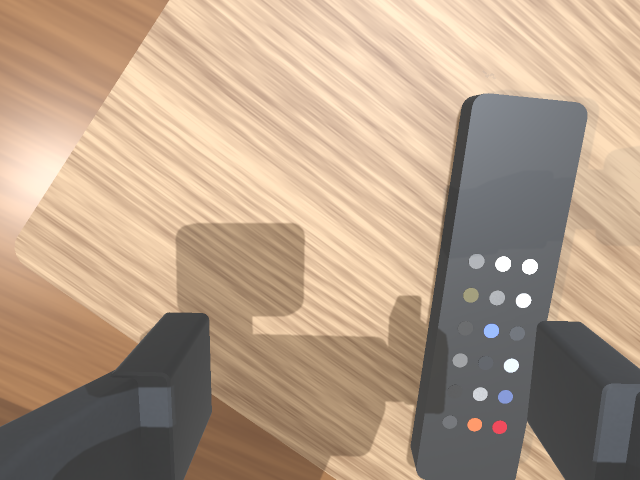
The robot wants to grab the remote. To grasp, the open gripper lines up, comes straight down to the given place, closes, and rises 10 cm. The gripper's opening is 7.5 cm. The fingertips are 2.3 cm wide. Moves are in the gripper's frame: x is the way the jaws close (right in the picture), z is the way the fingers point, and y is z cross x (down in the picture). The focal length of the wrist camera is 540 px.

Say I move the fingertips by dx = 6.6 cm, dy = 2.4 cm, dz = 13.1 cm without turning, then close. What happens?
It's held firmly, and lifts cleanly.

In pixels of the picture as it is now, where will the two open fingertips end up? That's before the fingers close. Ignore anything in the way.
(410, 296) and (567, 299)

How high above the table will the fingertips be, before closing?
0.8 cm
